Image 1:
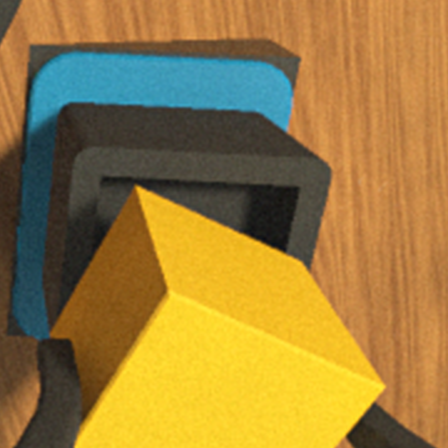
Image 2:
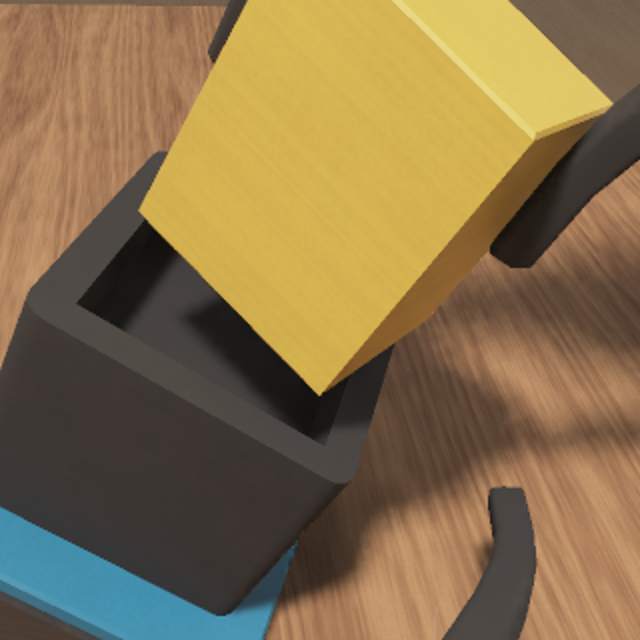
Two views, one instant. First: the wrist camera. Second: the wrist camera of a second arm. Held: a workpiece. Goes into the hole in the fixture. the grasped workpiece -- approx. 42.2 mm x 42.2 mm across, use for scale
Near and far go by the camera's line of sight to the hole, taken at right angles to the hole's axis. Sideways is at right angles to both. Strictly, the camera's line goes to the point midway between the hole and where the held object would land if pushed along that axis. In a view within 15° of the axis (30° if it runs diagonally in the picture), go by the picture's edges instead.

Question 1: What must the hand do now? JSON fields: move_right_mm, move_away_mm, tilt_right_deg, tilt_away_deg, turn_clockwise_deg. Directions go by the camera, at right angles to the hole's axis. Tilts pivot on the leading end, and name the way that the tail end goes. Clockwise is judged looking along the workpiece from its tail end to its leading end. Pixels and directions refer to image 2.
{"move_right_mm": -4.7, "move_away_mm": -3.3, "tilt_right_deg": -3, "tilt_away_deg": -2, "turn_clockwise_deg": -21}
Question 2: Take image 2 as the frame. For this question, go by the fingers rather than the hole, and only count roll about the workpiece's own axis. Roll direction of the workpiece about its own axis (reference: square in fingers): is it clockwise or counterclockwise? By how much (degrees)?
clockwise, 21°
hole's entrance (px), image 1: x=184, y=272
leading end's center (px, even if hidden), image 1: x=170, y=298
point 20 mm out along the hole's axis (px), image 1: x=203, y=307
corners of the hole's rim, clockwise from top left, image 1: x=100, y=175, x=301, y=186, x=261, y=361, x=79, y=350
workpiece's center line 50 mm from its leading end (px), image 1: x=209, y=421
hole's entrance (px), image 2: x=246, y=302
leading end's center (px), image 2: x=295, y=273
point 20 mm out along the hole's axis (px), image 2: x=295, y=222
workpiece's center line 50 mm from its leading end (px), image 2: x=464, y=36
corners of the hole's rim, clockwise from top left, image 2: x=179, y=177, x=376, y=301, x=324, y=446, x=75, y=303
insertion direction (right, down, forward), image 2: [-0.51, 0.57, 0.65]
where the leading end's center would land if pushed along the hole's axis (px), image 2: x=274, y=307
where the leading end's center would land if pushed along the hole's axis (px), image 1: x=163, y=283
